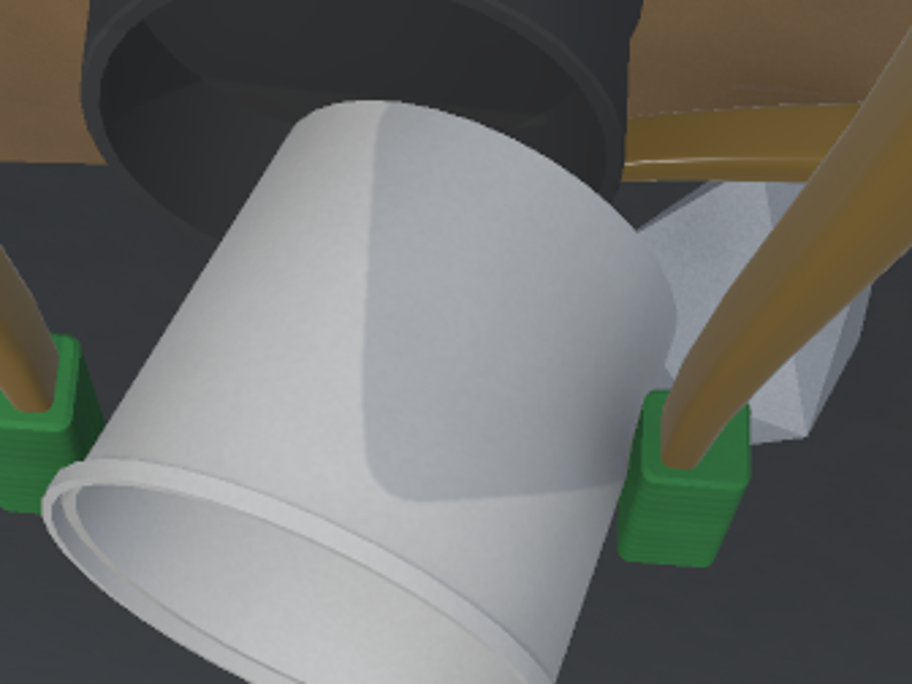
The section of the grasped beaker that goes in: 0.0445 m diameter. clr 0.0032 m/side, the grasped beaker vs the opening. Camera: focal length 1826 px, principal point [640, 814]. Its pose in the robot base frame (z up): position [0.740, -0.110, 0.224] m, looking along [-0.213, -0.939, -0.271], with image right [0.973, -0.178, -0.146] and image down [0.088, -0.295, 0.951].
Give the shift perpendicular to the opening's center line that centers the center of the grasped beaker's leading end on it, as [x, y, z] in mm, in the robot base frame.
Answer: [-10.7, 9.0, 1.5]
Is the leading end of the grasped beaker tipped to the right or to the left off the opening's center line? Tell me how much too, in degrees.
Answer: right, 19.4 deg
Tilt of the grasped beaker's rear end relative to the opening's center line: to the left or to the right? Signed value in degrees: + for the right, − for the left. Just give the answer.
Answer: -19.4
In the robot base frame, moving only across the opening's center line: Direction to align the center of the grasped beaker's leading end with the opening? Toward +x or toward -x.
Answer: -x
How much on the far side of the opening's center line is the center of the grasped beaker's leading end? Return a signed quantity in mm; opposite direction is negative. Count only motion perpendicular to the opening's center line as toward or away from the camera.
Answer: 4.9
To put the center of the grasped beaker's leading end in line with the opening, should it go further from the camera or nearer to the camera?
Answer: nearer
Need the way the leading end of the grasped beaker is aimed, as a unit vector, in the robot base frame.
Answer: [0.22, -0.05, -0.98]
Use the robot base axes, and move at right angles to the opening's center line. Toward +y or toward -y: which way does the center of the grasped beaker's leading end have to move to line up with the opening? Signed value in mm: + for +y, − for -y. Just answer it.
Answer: 9.0
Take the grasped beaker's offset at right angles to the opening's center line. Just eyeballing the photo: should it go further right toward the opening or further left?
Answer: It should go further left.
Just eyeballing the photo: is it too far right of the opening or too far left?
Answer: It's too far right.
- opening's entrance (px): [357, 148]
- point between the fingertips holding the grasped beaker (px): [367, 498]
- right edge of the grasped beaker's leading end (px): [673, 340]
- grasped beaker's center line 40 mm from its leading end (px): [323, 583]
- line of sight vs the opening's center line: 56.0 deg
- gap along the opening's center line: 7.6 mm
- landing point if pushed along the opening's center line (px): [482, 191]
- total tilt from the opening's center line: 19.4 deg
